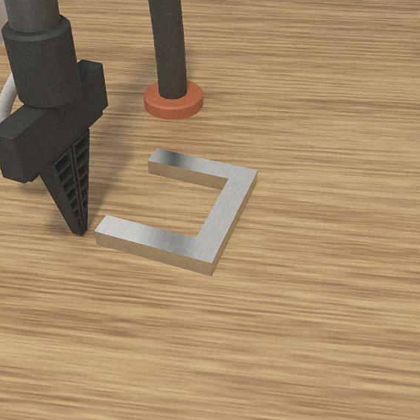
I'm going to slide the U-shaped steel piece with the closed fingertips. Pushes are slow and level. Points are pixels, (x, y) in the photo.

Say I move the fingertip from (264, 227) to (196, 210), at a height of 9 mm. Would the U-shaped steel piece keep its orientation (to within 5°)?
Yes

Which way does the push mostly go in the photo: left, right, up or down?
left
